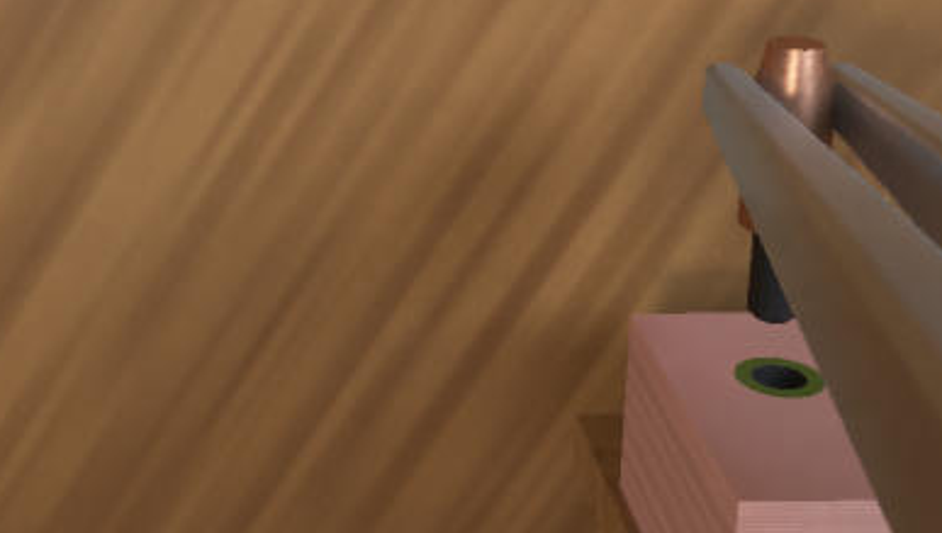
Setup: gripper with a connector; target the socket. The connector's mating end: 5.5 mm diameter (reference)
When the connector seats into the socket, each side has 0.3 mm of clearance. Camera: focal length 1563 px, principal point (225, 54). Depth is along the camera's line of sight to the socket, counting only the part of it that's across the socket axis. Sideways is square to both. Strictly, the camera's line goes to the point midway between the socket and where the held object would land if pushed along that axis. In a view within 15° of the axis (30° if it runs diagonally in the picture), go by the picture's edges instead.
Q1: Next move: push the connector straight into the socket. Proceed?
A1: Not yet. Move the connector 1.3 mm right and 4.9 mm to the far side. Then push it straight in.
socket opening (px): (779, 377)
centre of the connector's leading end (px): (771, 316)
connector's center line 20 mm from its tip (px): (787, 145)
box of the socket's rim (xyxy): [750, 365, 807, 390]
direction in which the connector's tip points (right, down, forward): [0.01, 0.96, 0.27]
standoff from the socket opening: 9.6 mm
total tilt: 0°
